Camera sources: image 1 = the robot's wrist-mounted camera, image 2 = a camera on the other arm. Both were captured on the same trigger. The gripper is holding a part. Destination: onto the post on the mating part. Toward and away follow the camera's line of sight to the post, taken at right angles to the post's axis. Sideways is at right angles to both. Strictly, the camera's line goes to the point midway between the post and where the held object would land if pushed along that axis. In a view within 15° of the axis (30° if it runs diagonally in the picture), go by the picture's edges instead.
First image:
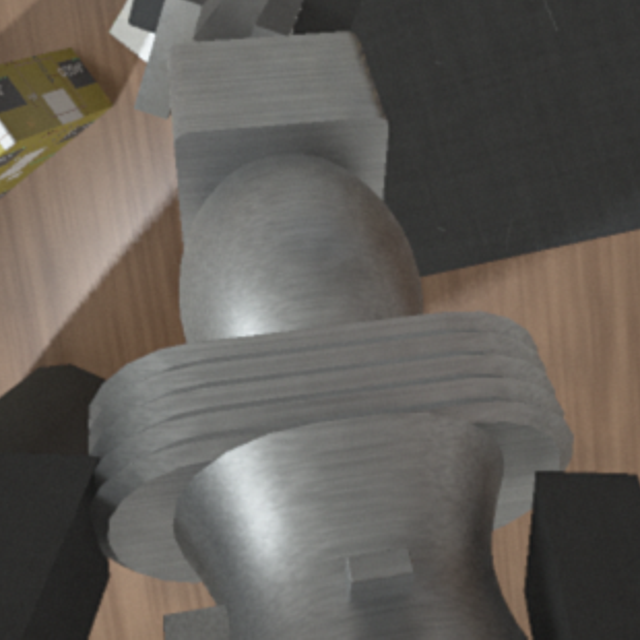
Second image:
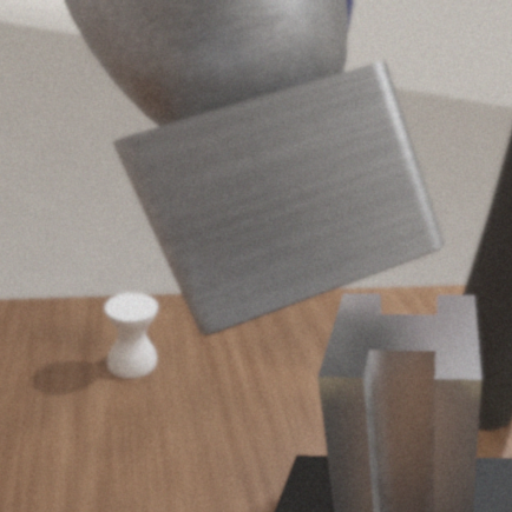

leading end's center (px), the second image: (322, 272)
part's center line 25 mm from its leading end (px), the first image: (288, 229)
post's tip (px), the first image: (210, 73)
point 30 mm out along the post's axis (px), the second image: (398, 103)
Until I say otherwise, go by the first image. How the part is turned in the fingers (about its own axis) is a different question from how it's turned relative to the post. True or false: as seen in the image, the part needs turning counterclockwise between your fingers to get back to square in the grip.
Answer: True
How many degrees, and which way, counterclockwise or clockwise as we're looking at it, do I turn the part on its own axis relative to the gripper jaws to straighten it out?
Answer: 2 degrees counterclockwise
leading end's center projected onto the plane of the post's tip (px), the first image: (272, 95)
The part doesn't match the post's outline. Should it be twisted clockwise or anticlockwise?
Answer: clockwise
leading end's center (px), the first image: (265, 112)
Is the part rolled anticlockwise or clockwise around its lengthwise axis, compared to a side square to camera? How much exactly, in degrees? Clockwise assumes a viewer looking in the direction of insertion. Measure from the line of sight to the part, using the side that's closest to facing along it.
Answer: 8° clockwise
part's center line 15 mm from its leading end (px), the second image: (277, 157)
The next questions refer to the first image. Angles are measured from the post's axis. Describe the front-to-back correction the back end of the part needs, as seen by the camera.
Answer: Leaning toward the camera
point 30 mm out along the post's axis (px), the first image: (170, 138)
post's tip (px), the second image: (404, 331)
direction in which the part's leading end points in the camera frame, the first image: [-0.19, -0.64, 0.74]
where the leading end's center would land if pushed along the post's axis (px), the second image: (328, 330)
